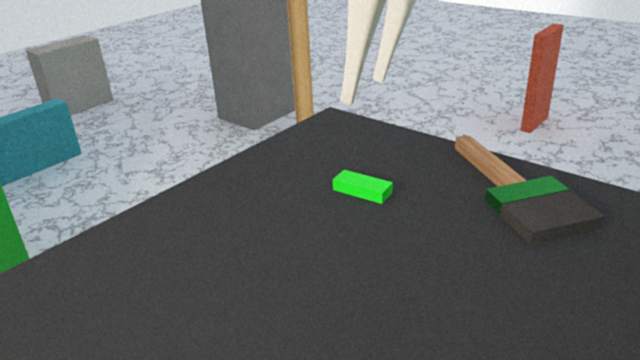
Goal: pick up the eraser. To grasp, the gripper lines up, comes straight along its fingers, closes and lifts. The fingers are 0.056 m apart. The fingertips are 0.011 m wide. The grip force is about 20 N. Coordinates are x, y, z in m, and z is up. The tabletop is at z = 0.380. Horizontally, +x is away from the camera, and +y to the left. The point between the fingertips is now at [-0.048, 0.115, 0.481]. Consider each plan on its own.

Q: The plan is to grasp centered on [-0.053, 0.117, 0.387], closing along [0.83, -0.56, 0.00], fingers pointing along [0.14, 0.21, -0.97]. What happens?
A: It's held firmly, and lifts cleanly.

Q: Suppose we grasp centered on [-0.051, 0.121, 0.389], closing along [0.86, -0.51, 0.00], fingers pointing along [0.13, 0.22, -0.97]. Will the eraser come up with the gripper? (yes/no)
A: yes

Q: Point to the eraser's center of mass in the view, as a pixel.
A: [362, 186]

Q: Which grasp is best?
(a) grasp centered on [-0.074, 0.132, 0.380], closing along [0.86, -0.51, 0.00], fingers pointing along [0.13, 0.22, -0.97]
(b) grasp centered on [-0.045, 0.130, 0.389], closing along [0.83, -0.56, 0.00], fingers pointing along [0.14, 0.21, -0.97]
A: (b)

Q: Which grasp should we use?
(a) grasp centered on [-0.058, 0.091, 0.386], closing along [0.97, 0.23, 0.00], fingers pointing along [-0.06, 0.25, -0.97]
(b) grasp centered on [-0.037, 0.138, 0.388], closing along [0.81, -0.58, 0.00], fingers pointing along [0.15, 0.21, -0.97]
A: (b)

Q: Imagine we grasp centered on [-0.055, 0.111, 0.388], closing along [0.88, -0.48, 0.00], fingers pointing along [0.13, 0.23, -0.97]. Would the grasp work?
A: Yes.
